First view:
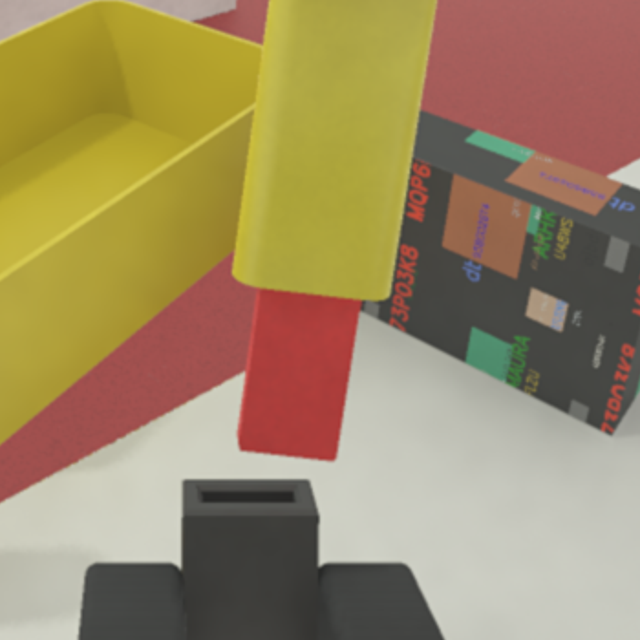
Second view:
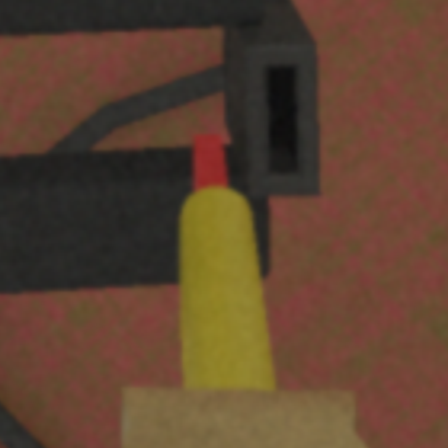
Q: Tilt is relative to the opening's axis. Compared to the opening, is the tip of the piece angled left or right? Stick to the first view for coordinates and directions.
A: Left.

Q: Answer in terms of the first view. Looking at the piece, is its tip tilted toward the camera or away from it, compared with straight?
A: away

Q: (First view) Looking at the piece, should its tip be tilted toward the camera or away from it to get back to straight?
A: toward

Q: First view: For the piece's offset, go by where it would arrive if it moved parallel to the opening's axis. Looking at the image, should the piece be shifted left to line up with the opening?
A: Yes

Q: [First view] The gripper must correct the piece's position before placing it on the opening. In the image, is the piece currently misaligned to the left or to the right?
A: To the right

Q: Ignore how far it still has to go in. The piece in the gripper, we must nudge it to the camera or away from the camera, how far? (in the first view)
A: Away from the camera, 6.8 mm.

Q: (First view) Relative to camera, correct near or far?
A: Far

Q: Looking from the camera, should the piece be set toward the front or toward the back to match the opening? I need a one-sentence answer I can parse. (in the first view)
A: It should be set toward the back.
